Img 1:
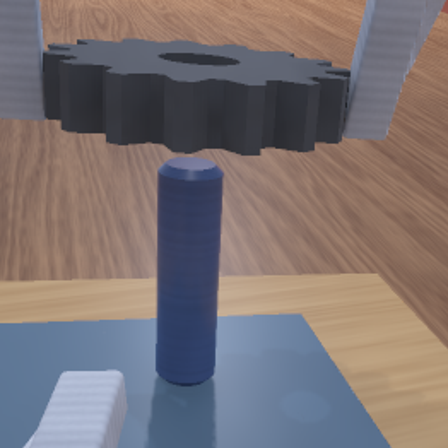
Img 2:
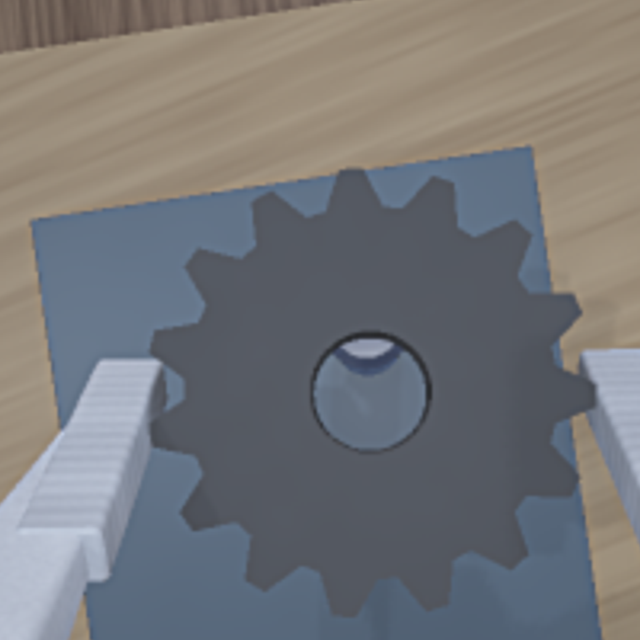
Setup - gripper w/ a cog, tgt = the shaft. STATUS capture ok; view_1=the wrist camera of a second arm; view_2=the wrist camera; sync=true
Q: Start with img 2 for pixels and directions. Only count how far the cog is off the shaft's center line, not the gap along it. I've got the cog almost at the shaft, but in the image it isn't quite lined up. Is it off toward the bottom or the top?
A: bottom
